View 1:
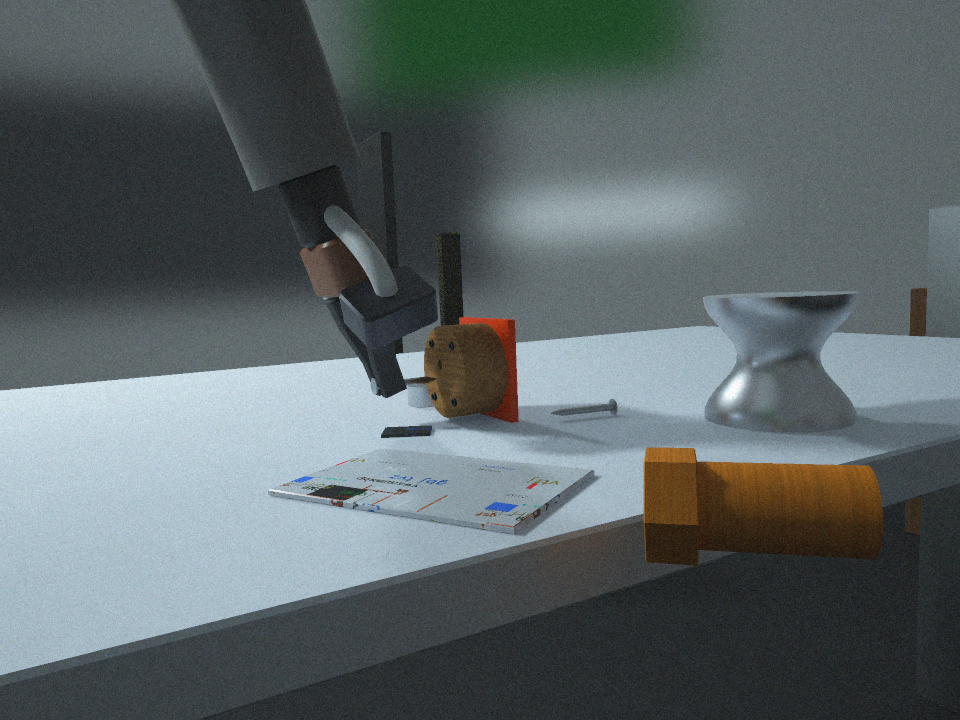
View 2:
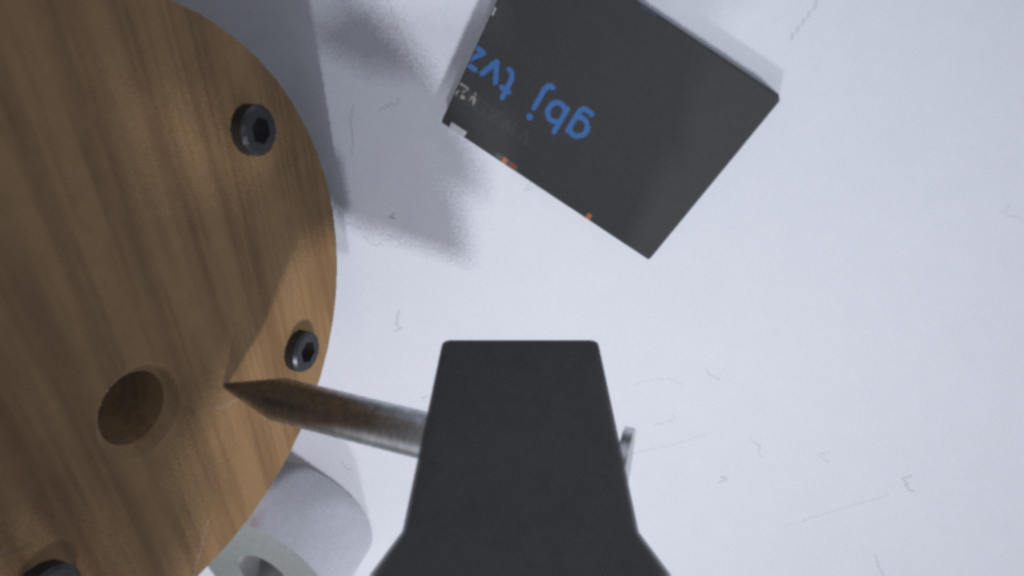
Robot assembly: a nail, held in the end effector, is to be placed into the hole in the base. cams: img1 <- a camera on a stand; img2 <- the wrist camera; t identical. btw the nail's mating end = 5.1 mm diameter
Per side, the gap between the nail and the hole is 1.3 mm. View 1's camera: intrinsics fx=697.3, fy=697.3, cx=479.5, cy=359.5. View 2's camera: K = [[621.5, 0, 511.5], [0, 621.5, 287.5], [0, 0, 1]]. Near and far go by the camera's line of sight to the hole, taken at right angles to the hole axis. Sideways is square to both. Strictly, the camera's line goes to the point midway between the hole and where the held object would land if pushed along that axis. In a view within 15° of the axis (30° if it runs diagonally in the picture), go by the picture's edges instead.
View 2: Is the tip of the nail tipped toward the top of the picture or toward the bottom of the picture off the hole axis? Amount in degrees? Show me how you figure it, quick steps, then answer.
Tip at (225, 386)
20 mm back along its center line: (371, 422)
If it were straight, that would be at (371, 422)
The difference has a component of 0.0 px toward the top of the picture
At about 9.25 px/mm, that's 0.0 / 9.25 = 0.0 mm
Its tail end leans asin(0.0 / 20) = 0° that way
So: 0°
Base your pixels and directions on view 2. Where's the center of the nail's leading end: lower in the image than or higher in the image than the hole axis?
Higher
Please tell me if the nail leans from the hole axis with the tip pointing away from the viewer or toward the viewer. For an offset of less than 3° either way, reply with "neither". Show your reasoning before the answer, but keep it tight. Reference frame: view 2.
If it were straight, the nail would be seen about 52° from end-on
It's seen about 52° from end-on
Its tail end leans 52 - 52 = 0°
So: neither
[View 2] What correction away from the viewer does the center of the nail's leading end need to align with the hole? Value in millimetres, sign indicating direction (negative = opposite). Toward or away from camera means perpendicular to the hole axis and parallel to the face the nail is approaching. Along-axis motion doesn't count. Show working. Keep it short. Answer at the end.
View 2: tip at (225, 386), hole at (141, 410)
View 1: tip at (436, 378), hole at (439, 364)
Let g be the gap along the axis, d the offset away from view 2's camera, and s the offset downward in view 2
s ≈ -4.7 mm
In view 2 it looks 7.3 mm out along the axis: 0.73 g + 0.69 d + 0.03 s = 7.3
In view 1 it looks 9.8 mm across the axis (down is positive): 0.55 d - 0.84 s = 9.8
Solving: g = 0.1 mm, d = 10.6 mm
So: -10.6
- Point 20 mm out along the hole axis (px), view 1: (413, 367)
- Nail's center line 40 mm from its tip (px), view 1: (384, 384)
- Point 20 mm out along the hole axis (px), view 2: (307, 455)
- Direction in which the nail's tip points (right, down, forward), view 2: [-0.95, -0.16, 0.28]
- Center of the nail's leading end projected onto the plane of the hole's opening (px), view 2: (224, 385)
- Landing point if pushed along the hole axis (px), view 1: (436, 378)
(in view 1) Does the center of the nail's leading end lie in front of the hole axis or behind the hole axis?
Behind
